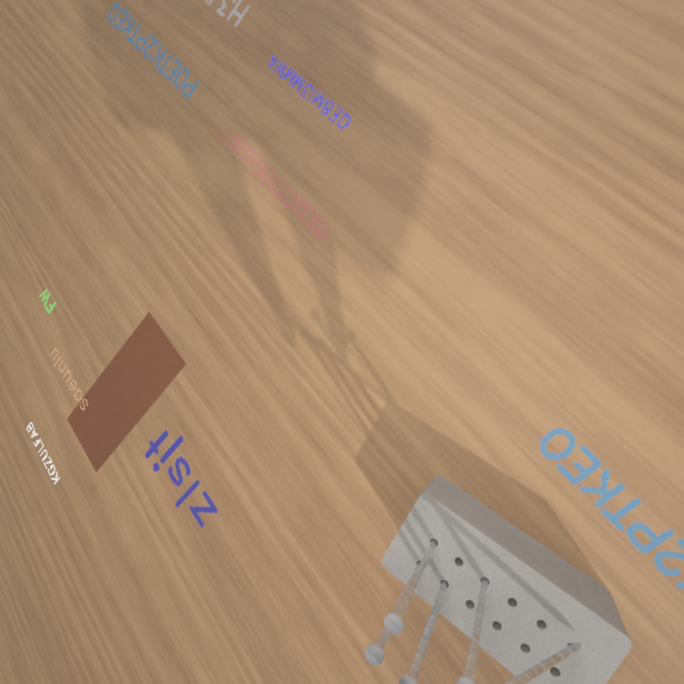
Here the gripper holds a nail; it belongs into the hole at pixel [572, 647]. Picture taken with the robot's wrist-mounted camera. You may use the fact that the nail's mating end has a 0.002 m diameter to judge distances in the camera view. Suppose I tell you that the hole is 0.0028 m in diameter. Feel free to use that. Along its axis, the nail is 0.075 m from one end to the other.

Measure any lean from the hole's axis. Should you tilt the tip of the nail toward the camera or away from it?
toward

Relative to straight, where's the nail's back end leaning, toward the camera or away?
It's leaning toward the camera.

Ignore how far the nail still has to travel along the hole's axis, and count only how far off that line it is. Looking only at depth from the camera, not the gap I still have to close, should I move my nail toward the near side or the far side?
Toward the far side.

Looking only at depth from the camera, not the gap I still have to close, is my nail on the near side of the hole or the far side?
It's on the near side.

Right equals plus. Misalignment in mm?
2.7 mm

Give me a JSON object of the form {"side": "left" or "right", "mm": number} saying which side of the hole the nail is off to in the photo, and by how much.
{"side": "right", "mm": 2.7}

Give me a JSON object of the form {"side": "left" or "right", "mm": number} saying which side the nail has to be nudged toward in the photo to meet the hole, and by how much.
{"side": "left", "mm": 2.7}

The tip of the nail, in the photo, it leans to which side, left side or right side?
right

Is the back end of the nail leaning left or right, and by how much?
Left, 33.3°

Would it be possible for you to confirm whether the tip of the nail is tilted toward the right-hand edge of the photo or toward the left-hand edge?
It is tilted toward the right-hand edge.
